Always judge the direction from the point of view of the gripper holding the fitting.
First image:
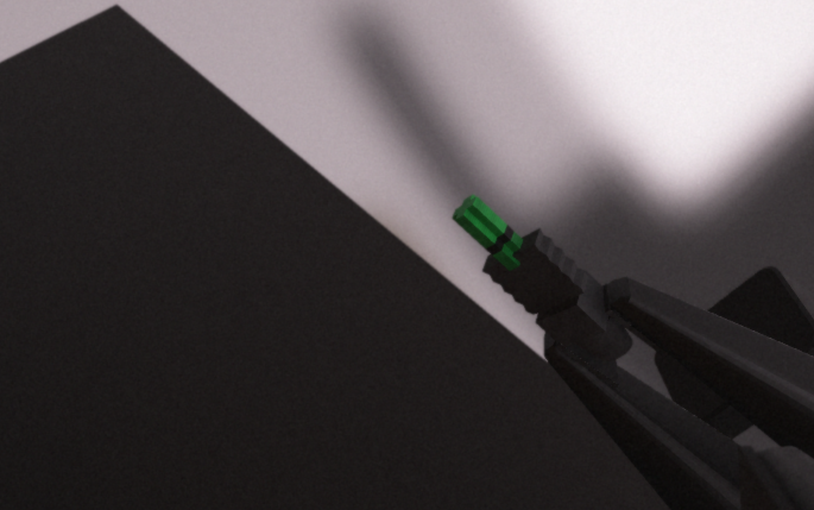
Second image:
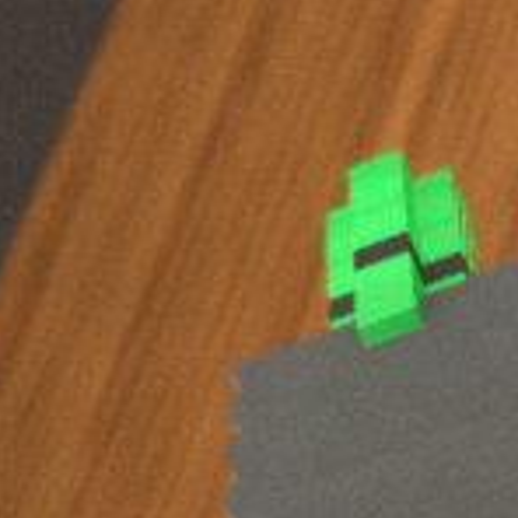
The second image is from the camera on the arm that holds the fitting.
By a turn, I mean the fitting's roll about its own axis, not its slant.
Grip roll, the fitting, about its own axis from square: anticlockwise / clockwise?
Anticlockwise
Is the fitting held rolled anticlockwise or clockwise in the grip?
Anticlockwise
